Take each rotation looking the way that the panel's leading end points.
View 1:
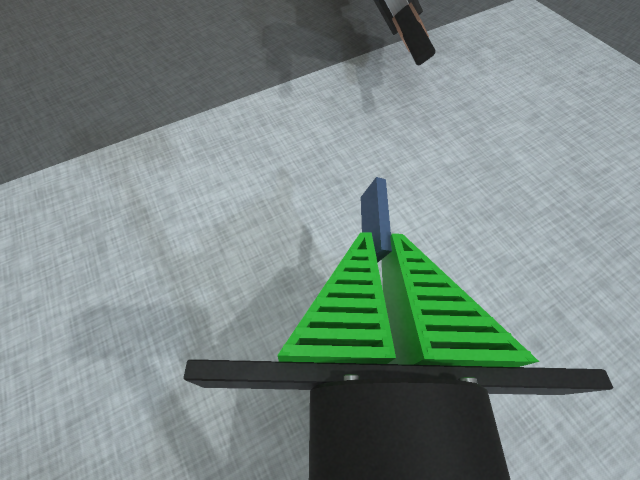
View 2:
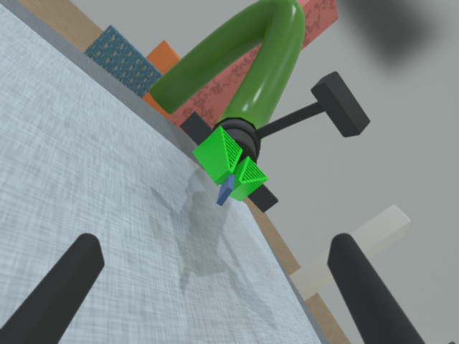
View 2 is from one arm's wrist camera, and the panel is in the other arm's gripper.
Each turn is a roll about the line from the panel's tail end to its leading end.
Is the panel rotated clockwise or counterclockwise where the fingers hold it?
Clockwise

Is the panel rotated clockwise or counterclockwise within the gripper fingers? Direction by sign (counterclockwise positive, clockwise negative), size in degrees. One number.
-15
